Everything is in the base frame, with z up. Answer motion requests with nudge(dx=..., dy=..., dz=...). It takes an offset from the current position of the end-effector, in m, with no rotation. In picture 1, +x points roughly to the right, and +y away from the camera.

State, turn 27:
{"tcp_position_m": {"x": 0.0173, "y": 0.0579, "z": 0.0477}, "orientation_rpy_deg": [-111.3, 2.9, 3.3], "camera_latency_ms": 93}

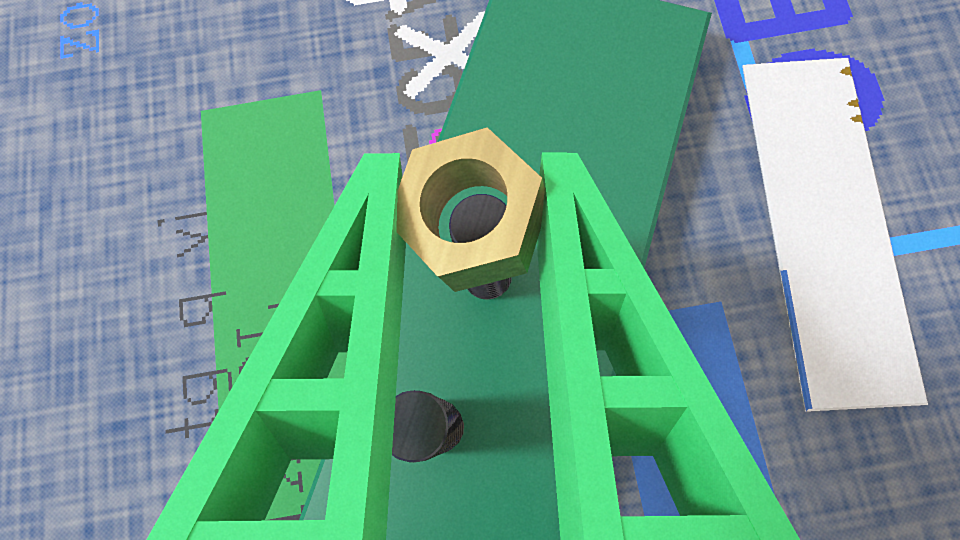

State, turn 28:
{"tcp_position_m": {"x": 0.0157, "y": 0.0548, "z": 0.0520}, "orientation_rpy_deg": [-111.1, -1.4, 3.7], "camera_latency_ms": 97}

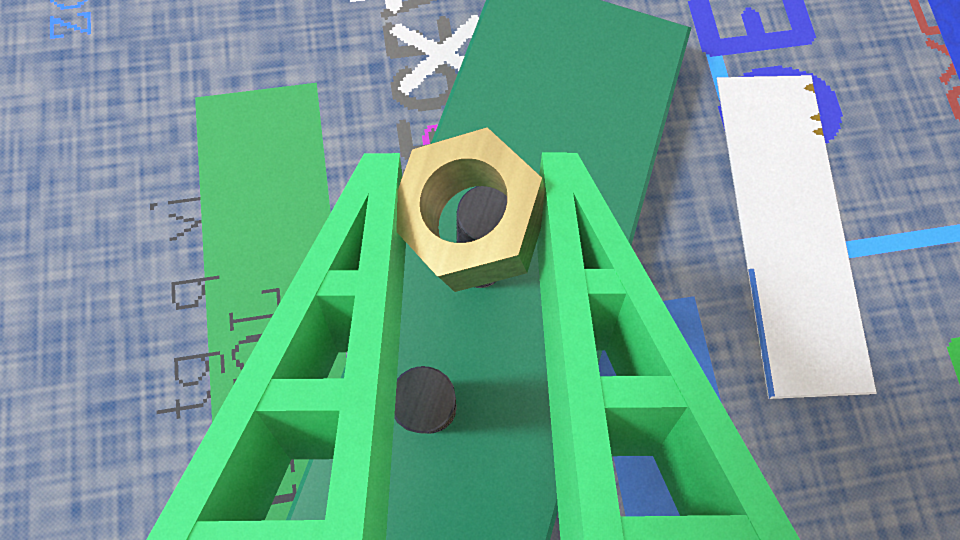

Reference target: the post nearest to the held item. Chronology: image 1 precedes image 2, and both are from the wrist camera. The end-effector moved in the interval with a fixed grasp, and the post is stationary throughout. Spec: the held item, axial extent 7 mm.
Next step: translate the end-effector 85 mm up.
nudge(dx=0.0000, dy=0.0000, dz=0.0850)
